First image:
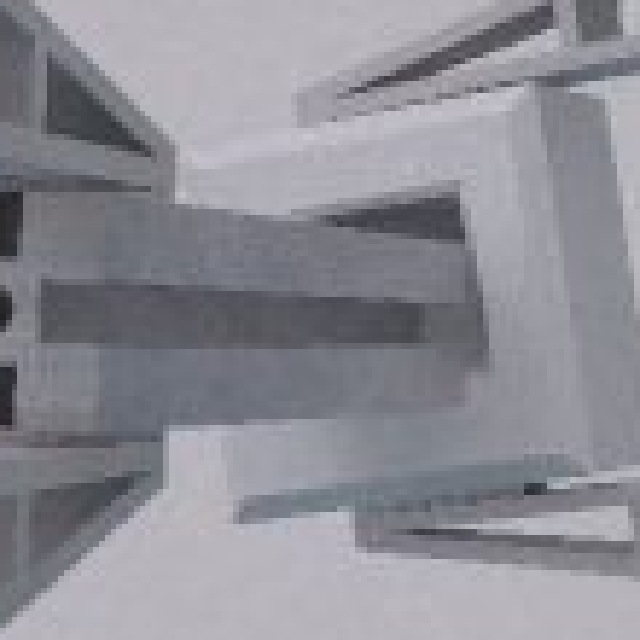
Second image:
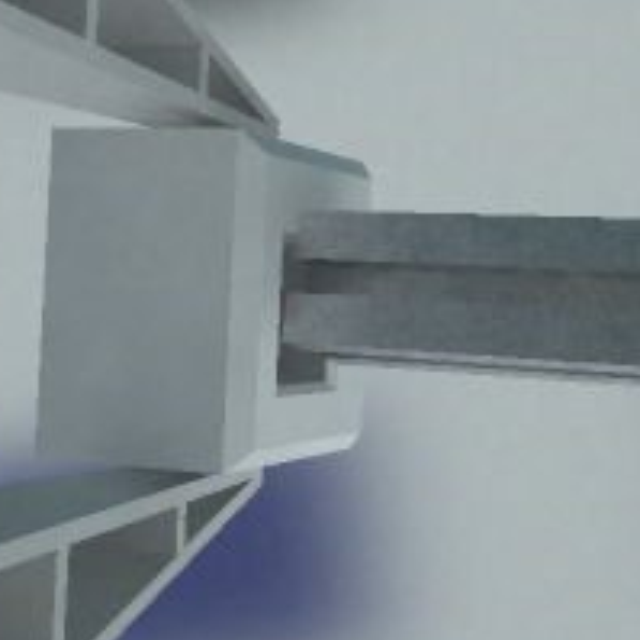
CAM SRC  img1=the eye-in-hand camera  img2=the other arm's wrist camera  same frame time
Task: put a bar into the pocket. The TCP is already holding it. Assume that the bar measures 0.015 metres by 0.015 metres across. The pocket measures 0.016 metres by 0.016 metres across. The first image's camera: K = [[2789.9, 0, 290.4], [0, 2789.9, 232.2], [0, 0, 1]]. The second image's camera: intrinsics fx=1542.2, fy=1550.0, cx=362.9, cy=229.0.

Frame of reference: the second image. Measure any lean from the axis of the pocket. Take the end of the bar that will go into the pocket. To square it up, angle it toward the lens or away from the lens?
Toward the lens
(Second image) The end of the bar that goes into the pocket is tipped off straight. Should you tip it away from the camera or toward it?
toward
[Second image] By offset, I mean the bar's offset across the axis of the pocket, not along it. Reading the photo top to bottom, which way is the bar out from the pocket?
Toward the top
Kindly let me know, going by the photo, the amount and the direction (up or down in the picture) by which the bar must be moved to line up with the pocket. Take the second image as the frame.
Down, 3 mm
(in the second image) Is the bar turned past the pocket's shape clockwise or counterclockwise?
clockwise
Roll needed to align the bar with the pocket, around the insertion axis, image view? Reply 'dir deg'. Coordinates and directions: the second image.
ccw 11
